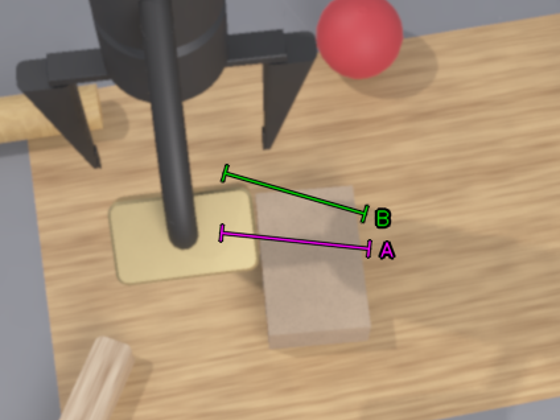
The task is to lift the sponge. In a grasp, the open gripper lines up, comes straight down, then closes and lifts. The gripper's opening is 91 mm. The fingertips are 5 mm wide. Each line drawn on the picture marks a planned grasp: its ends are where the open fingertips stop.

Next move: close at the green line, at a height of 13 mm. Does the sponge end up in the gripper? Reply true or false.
false
